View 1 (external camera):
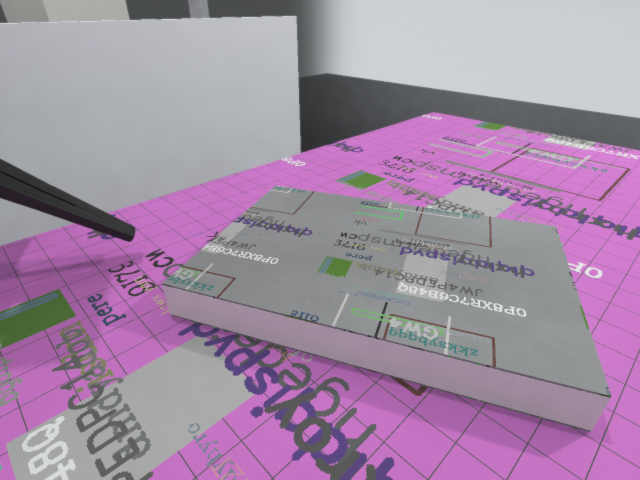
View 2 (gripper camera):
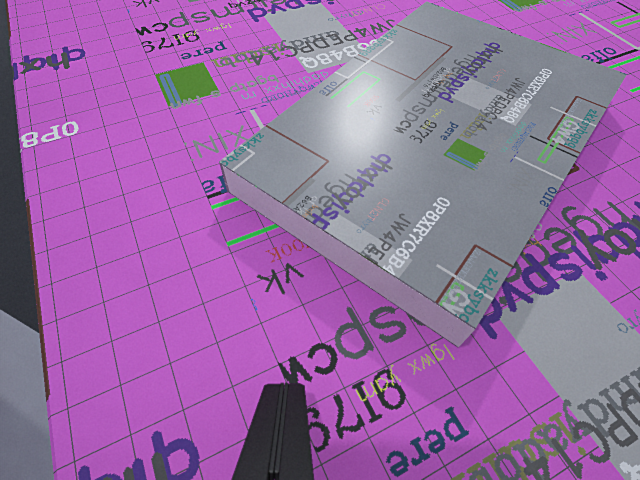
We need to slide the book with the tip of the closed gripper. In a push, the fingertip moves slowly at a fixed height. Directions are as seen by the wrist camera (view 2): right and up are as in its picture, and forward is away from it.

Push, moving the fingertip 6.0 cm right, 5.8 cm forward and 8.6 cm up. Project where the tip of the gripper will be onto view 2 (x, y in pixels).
(423, 158)

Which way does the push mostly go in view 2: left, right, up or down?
up

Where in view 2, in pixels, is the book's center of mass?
(438, 129)

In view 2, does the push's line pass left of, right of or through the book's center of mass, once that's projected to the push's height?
Through it

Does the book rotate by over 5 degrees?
No.
